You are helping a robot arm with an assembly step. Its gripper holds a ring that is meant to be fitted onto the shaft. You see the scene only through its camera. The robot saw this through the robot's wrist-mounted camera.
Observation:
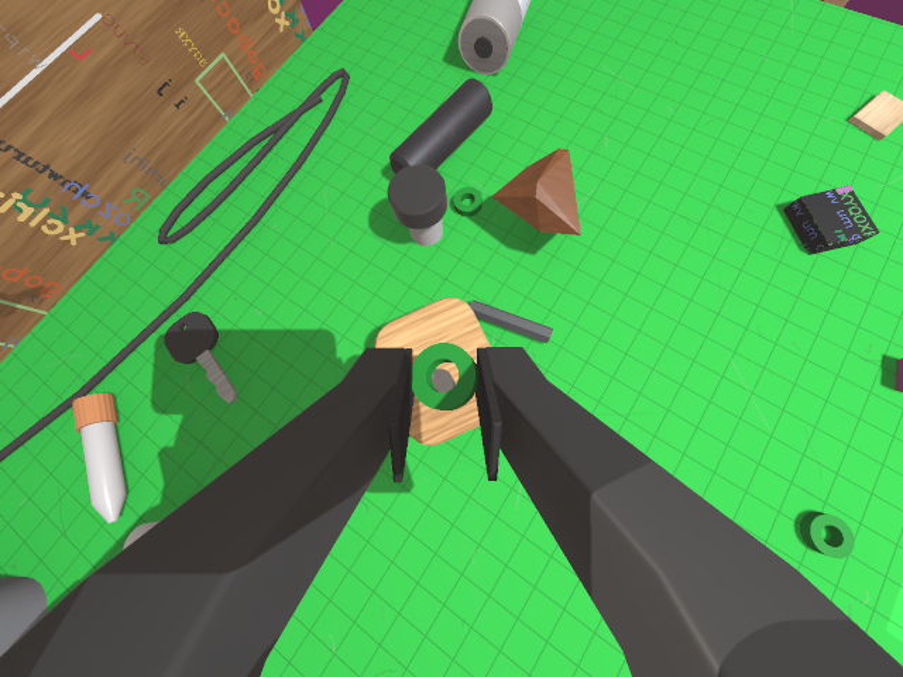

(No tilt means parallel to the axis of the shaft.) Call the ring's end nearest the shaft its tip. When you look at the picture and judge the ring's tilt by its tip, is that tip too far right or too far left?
The tip is too far right.
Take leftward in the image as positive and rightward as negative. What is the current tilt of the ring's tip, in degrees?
-9.6°
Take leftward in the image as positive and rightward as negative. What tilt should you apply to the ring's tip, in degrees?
9.6°
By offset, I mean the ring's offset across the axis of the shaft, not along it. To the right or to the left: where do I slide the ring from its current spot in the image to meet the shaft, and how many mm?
To the left, 2.9 mm
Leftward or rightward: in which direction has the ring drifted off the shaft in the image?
Rightward
